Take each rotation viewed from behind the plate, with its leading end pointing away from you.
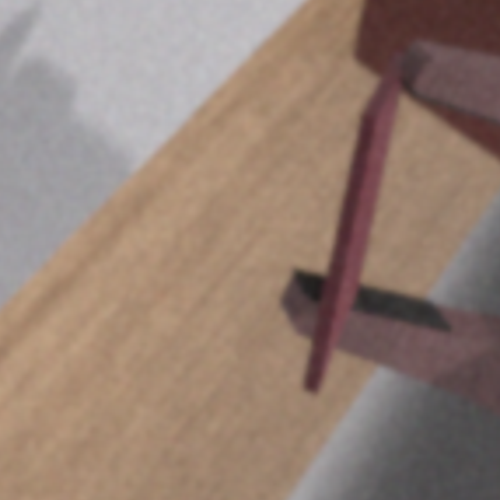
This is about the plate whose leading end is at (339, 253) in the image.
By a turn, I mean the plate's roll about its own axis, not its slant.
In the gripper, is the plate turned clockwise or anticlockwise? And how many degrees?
15° clockwise
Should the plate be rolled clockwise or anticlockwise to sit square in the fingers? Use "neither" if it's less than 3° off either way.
anticlockwise
